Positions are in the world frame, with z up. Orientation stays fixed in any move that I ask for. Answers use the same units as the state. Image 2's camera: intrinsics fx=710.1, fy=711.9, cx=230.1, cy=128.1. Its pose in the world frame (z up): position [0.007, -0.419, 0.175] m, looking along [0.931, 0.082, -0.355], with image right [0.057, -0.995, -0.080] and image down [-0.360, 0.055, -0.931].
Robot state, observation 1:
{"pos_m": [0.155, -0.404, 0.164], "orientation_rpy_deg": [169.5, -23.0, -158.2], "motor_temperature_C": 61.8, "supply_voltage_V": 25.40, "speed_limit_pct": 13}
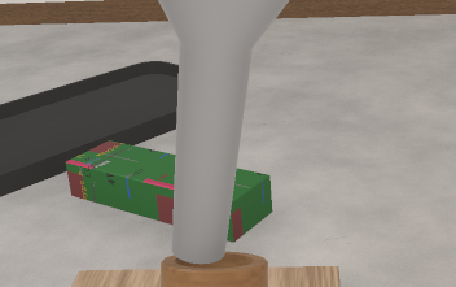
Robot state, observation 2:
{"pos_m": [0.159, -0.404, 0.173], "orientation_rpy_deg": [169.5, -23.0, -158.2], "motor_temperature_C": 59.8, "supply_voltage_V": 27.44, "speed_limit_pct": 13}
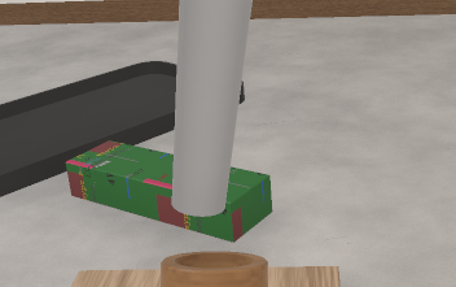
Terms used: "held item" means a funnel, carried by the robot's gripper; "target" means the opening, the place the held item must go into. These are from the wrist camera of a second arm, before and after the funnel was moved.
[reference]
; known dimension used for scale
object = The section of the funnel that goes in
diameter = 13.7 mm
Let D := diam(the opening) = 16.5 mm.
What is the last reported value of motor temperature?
59.8 C
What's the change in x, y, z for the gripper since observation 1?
[0.004, 0.000, 0.009]
